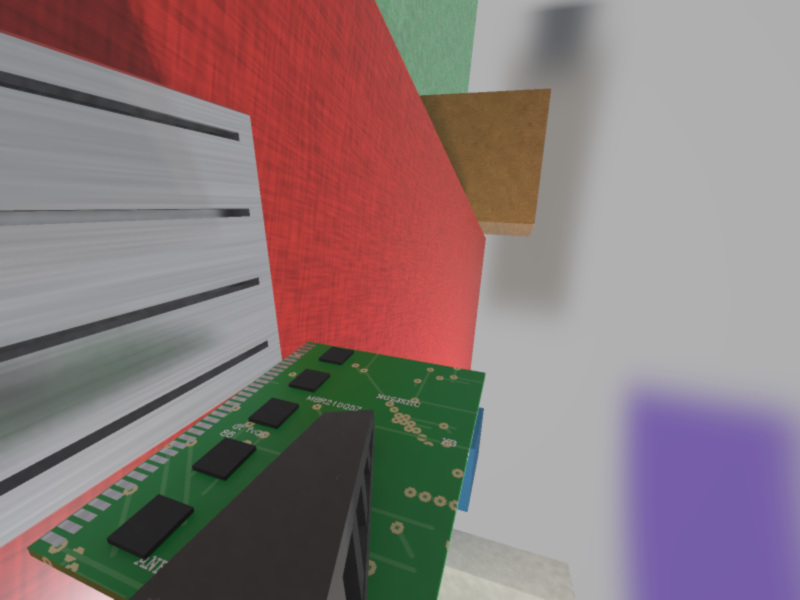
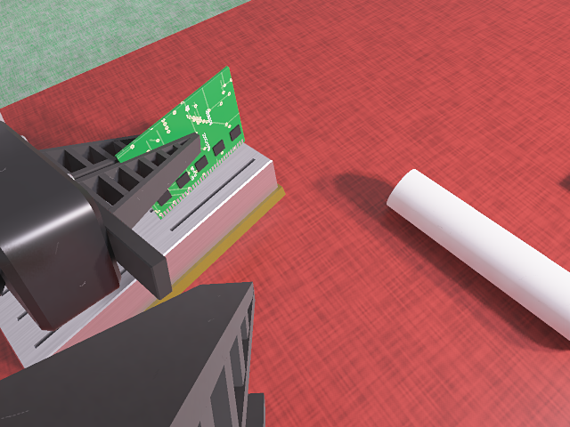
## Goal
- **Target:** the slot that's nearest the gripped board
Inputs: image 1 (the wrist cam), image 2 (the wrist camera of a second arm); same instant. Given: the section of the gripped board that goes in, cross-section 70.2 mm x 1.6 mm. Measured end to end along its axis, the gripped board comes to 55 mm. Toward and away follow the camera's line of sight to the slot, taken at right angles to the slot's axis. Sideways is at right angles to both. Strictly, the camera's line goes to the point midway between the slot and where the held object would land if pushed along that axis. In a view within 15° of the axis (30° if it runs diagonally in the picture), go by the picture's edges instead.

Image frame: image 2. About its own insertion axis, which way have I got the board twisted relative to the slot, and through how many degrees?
Counterclockwise, through 3.6 degrees.
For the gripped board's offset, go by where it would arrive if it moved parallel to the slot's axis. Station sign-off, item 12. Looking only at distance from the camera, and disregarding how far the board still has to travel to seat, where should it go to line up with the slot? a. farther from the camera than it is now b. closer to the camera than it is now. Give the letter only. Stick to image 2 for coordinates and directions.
a
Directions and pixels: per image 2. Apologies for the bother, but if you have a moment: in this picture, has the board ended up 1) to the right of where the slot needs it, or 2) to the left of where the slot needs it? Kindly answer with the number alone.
2
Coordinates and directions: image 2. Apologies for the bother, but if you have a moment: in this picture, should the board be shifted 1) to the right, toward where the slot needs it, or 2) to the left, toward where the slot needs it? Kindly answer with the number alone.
1
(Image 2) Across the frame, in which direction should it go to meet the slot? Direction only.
right
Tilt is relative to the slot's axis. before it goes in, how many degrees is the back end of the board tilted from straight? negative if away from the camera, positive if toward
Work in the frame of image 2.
+4.6°
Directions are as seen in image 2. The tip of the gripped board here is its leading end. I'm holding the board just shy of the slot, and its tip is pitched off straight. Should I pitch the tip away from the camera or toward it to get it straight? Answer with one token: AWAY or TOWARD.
TOWARD
